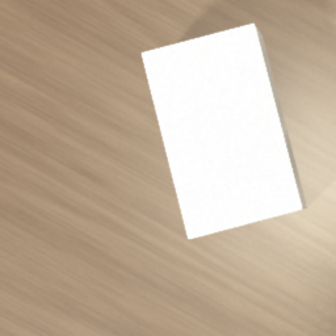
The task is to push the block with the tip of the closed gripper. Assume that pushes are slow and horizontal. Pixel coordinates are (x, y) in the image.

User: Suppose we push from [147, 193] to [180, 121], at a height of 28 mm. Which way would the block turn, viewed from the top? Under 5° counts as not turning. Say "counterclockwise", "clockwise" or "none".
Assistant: clockwise
